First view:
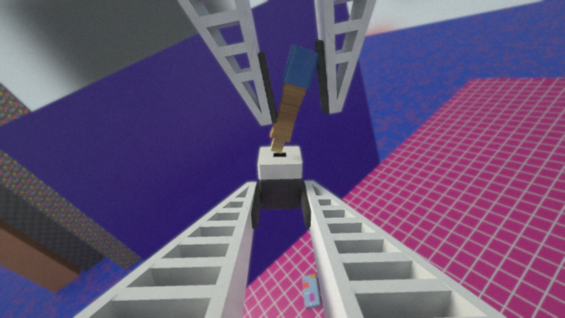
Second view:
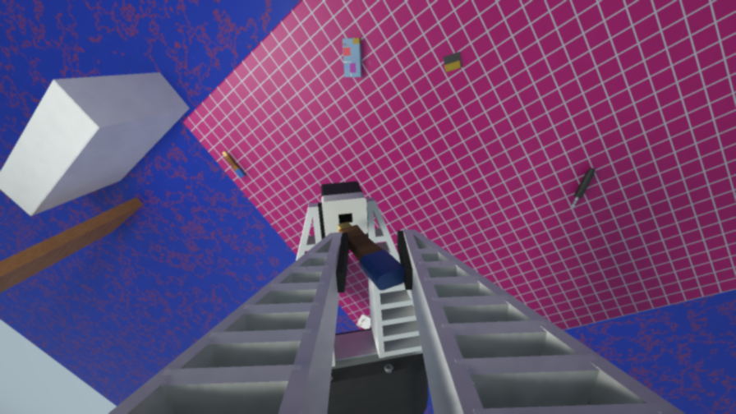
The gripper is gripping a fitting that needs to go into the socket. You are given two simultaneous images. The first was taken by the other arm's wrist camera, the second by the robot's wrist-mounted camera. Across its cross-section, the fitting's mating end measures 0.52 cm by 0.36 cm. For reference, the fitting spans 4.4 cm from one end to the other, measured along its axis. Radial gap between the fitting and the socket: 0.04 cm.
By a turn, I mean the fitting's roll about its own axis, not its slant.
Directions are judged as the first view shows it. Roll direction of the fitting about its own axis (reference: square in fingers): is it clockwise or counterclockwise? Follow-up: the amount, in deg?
0°
